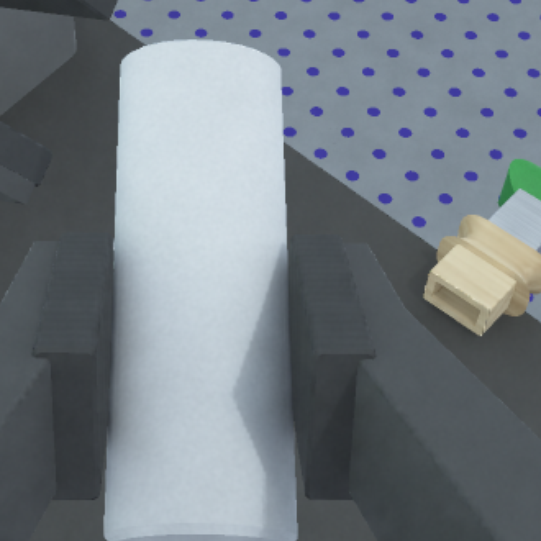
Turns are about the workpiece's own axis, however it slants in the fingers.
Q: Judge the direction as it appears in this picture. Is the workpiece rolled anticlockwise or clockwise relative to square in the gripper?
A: Clockwise
